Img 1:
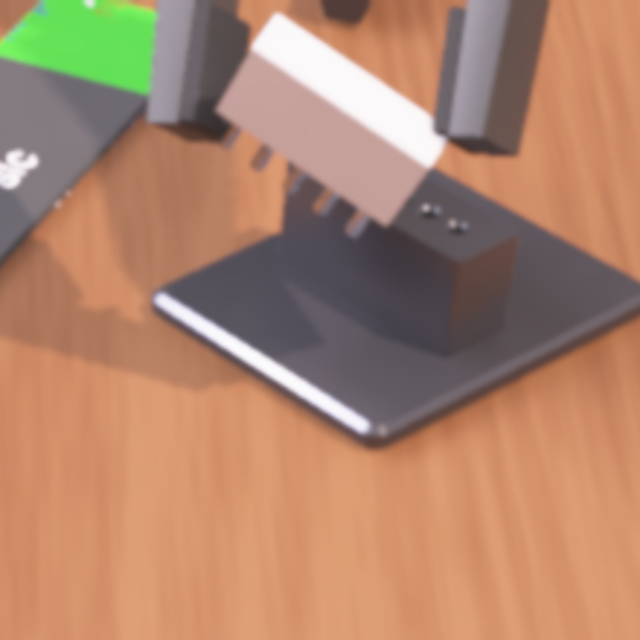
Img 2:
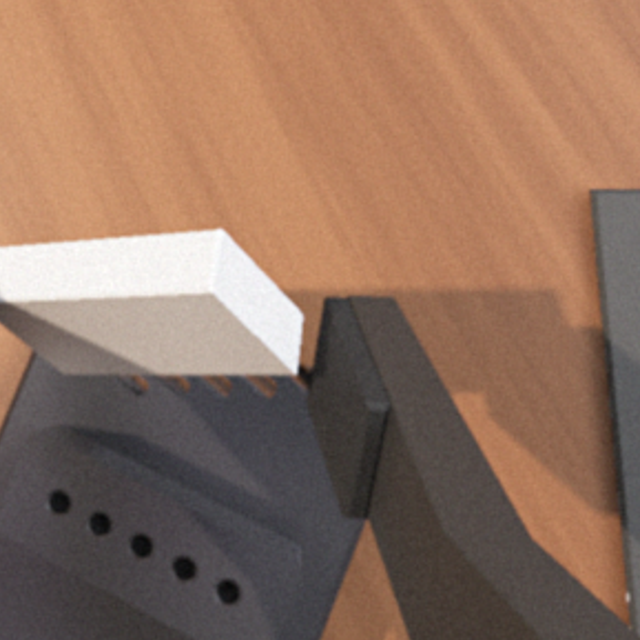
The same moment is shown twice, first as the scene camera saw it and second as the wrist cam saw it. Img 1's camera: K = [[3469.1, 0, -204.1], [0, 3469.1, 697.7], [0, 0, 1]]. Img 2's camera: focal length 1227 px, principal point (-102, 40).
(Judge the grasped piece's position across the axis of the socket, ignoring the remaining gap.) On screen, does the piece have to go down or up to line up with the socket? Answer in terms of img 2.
Down
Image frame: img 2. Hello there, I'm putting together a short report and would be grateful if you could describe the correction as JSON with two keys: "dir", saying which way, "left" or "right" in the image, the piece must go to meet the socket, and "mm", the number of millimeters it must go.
{"dir": "left", "mm": 11}
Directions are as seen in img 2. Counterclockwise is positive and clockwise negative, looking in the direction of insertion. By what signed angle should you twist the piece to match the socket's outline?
-20.4°
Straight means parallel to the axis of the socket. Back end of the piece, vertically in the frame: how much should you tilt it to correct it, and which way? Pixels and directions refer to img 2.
24.6°, down
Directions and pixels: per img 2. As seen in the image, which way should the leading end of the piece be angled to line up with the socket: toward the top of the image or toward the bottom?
top
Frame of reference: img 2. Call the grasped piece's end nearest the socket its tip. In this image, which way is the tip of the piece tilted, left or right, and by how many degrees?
Right, 22.0 degrees
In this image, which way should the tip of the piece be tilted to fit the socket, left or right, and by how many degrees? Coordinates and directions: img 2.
Left, 22.0 degrees
